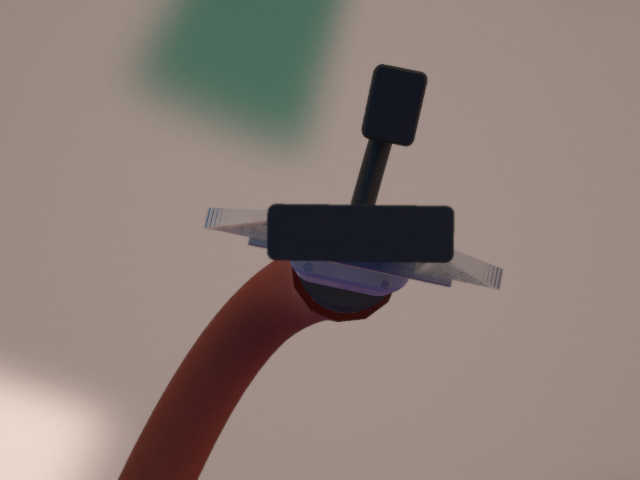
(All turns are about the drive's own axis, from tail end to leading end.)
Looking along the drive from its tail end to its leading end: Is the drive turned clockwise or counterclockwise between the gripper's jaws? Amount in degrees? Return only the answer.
clockwise, 11 deg
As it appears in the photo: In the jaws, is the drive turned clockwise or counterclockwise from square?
counterclockwise
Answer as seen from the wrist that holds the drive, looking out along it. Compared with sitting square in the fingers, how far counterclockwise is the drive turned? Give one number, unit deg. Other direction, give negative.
-11
